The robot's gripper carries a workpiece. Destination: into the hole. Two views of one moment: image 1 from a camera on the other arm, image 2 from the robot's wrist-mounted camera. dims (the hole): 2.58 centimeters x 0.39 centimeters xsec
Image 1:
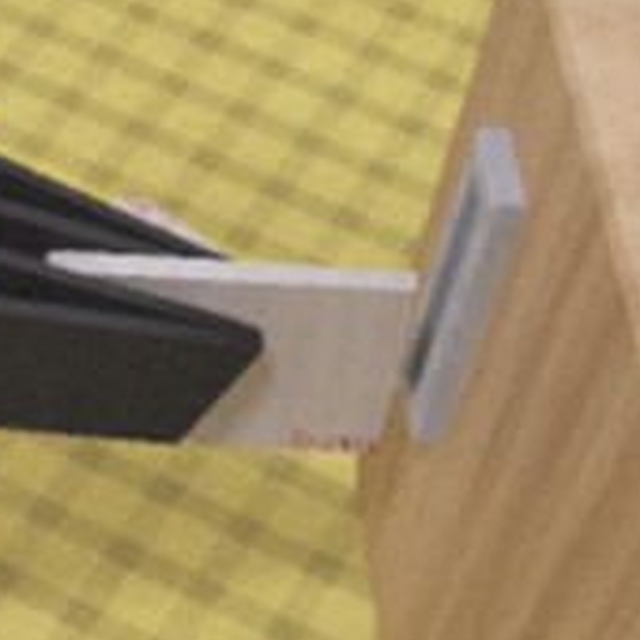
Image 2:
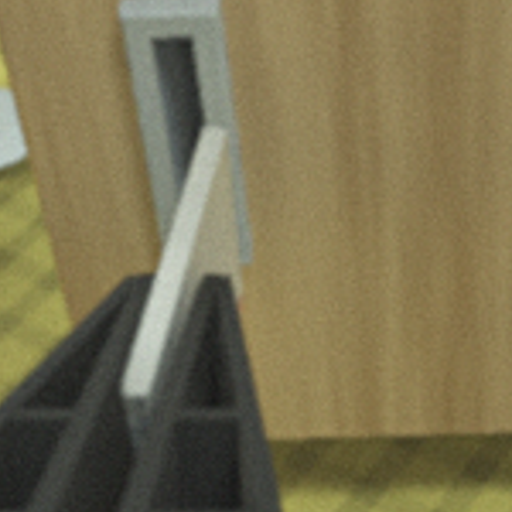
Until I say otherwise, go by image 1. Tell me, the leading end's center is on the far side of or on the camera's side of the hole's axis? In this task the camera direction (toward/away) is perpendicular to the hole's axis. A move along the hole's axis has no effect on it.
Far side

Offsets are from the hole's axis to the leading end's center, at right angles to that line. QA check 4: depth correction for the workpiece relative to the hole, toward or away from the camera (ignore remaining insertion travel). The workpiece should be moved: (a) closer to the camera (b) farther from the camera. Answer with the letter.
a

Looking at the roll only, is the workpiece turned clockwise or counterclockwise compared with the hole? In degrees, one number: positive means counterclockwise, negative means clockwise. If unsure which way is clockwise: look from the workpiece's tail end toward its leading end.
-2.4

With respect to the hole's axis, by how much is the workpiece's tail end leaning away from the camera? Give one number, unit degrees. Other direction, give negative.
7.5

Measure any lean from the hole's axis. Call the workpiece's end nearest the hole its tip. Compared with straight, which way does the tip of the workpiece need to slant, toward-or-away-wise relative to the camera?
Away from the camera

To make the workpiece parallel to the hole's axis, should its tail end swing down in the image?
Yes

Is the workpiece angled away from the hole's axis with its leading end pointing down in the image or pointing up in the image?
Down
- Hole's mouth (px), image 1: (441, 294)
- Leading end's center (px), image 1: (396, 368)
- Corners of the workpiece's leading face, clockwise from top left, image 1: (417, 271), (418, 290), (378, 454), (378, 436)
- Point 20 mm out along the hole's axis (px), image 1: (218, 293)
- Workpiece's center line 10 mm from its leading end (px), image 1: (286, 361)
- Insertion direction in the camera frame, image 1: [1.00, -0.01, 0.05]
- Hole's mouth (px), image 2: (189, 150)
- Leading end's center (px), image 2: (226, 220)
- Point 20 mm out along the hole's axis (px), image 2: (168, 290)
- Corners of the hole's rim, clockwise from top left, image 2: (150, 37), (193, 35), (224, 249), (186, 250)
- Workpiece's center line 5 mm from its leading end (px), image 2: (215, 256)
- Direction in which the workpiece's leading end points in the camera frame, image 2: [0.12, -0.72, 0.68]
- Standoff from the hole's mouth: 3.0 mm
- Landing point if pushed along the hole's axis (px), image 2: (228, 201)
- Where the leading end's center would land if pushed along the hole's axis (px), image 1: (429, 368)
